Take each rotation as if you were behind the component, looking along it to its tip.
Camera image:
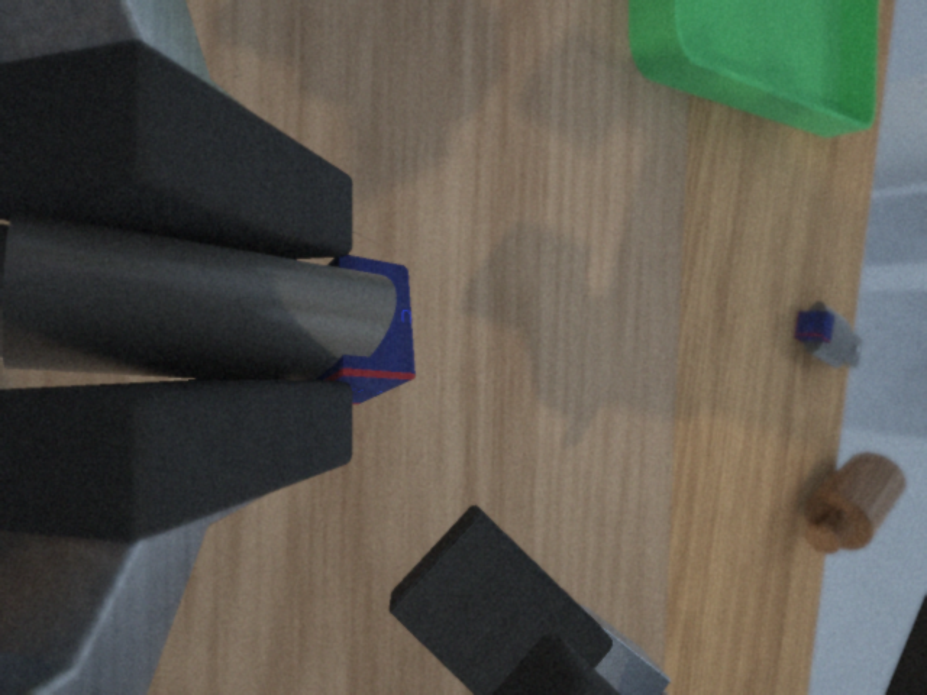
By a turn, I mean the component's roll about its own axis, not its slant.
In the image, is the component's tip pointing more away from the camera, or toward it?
Away

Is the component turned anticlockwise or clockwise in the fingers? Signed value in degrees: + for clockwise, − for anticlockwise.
-15
